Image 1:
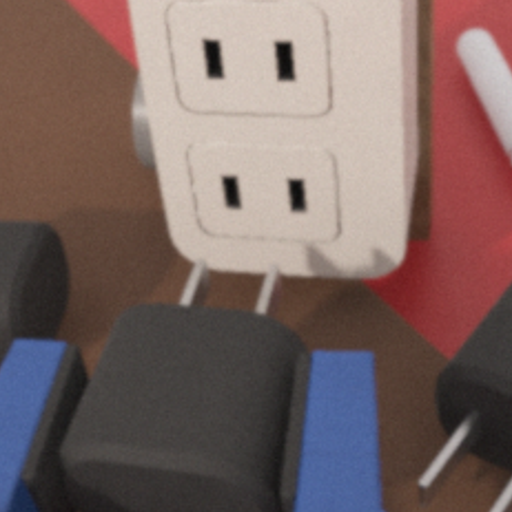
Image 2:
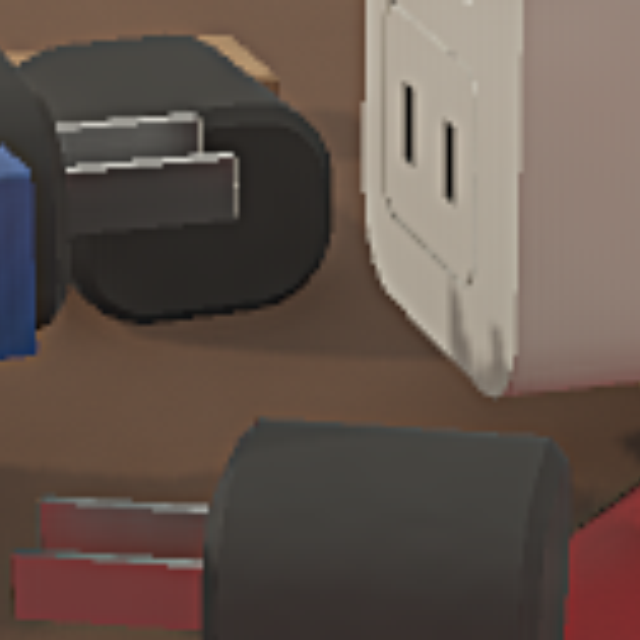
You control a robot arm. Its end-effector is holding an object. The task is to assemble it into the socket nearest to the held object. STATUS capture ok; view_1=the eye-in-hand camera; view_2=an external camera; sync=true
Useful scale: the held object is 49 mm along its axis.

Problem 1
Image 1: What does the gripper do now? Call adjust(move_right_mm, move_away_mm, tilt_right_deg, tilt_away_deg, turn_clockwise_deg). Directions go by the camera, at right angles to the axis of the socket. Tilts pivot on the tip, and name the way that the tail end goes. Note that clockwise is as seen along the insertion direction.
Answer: adjust(-0.4, -0.1, 0, 0, 0)
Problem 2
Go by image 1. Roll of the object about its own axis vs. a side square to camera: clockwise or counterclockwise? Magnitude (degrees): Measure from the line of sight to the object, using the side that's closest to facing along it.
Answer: Counterclockwise, 20°
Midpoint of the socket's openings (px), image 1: (264,194)
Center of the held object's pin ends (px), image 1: (240,273)
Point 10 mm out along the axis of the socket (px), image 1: (253,227)
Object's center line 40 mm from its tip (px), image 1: (180,458)
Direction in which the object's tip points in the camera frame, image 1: [0.09, -0.54, 0.84]
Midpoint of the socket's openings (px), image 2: (428,143)
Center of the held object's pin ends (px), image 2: (217,165)
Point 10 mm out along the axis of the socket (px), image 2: (334,151)
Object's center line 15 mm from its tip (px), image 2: (71,179)
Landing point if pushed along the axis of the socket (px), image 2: (429,147)
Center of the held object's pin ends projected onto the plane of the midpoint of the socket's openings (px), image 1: (266,195)
